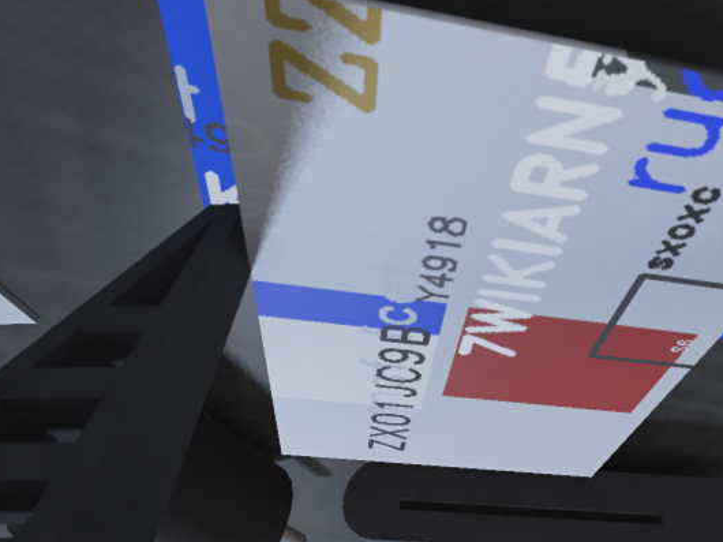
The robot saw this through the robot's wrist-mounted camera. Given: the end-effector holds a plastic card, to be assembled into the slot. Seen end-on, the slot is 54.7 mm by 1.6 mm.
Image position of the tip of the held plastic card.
(443, 463)

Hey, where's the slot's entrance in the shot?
(532, 511)

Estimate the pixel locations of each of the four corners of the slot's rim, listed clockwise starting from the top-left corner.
(404, 500), (657, 515), (658, 523), (403, 508)

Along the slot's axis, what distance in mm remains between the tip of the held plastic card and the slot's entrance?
25 mm

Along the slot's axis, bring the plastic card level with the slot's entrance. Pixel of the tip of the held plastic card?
(443, 507)

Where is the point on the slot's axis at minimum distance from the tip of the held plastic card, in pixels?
(547, 468)

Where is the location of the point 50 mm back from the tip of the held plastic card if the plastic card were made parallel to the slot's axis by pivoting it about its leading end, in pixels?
(443, 306)

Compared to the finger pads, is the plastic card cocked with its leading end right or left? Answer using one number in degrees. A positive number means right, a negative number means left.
-14

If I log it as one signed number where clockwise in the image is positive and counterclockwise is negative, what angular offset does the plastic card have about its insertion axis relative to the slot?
-2°

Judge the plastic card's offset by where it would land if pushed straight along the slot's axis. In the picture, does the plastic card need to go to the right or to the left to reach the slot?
It needs to go to the right.

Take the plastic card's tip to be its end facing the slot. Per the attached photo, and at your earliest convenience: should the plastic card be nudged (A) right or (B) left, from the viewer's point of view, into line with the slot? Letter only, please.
A

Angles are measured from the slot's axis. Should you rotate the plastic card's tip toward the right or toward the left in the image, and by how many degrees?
Toward the right, 7°
